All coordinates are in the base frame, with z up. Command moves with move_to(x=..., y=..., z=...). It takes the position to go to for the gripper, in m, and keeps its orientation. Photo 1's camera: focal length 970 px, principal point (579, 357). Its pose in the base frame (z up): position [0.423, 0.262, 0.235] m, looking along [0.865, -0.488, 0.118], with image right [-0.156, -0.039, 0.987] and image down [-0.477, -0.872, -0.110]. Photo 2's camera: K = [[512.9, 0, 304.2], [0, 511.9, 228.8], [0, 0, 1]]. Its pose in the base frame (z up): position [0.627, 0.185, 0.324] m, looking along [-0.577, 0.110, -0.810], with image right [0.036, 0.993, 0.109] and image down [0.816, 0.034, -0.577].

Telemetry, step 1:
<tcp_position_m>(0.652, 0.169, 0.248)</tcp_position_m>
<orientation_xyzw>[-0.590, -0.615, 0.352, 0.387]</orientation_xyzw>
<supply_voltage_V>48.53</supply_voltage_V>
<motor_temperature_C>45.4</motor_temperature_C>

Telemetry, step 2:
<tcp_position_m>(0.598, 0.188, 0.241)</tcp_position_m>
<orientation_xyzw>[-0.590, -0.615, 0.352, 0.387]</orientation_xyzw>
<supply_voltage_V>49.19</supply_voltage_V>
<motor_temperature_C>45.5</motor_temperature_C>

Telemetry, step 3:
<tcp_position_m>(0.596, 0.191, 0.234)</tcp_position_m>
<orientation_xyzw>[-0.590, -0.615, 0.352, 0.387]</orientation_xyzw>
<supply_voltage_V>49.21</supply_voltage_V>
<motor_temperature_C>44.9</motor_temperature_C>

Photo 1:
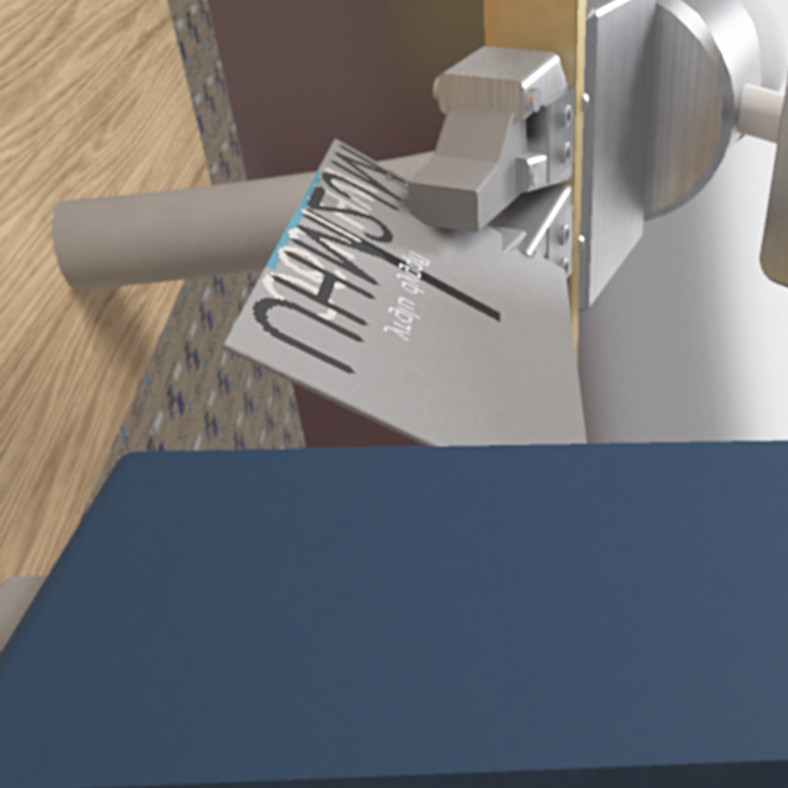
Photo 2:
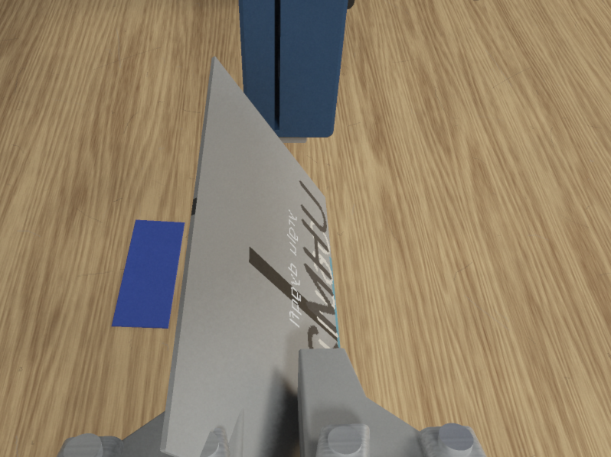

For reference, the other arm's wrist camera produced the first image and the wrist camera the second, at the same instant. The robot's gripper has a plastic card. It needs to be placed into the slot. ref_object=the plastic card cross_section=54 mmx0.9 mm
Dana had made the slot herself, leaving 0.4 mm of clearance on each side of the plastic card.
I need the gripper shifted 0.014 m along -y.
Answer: move_to(x=0.596, y=0.177, z=0.234)
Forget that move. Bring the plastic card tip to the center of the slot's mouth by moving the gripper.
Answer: move_to(x=0.567, y=0.191, z=0.238)
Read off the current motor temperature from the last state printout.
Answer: 44.9 C
